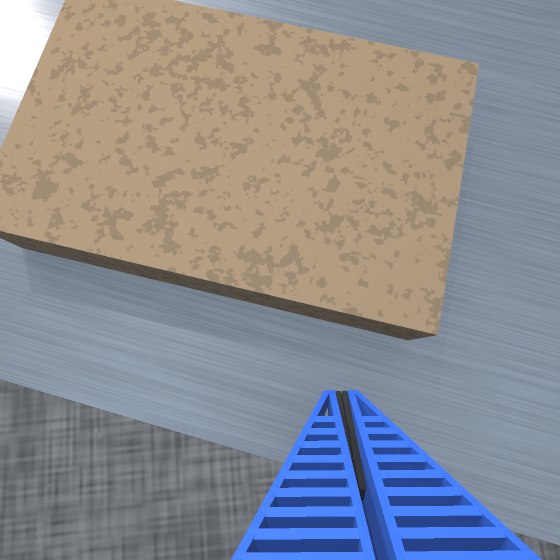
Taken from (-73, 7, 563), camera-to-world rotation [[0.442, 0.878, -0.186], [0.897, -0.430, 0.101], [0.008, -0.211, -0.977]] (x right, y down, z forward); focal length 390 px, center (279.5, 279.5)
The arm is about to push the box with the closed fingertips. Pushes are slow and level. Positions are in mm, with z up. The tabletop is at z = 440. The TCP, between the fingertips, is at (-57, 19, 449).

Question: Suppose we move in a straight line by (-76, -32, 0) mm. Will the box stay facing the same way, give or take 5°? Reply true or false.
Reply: false
